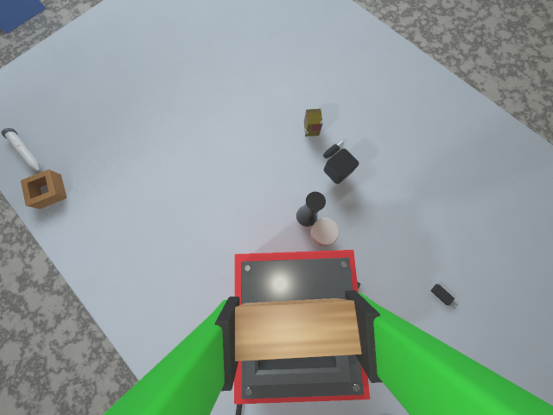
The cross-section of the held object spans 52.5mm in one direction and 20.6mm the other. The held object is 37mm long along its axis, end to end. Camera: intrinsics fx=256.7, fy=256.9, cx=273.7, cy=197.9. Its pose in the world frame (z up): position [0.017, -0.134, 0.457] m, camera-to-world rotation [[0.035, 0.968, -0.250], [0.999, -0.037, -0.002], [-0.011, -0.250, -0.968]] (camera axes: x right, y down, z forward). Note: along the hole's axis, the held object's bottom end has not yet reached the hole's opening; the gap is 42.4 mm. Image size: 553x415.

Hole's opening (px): (296, 351)
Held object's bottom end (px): (291, 320)
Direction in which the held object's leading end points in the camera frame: [0.01, 0.33, 0.94]
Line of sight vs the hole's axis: 16.8°
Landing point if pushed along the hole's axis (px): (288, 307)
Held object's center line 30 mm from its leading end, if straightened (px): (295, 334)

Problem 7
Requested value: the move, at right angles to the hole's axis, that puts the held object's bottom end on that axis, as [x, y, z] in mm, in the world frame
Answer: [28.4, 4.3, 0.0]

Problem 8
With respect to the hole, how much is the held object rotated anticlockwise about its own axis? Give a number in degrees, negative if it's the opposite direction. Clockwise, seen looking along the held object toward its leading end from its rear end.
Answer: 0.9

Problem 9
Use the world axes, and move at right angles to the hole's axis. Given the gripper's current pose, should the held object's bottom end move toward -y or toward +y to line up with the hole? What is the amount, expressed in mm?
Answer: +y, 4 mm

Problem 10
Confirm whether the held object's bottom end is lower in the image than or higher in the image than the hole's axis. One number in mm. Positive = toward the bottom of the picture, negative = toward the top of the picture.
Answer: -28

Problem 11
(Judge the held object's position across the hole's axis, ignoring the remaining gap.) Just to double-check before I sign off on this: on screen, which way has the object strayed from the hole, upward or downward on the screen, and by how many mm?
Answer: Upward, 28 mm

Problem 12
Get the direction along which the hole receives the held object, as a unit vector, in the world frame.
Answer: [0.00, 0.00, -1.00]

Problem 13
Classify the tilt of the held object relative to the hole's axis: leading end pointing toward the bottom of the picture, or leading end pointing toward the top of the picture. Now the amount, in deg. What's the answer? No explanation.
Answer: Down, 5.0°

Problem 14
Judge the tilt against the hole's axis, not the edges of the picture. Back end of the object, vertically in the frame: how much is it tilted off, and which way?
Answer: 5.0°, up

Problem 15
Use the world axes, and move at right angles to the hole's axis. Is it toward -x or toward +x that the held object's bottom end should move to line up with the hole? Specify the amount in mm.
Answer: +x, 28 mm
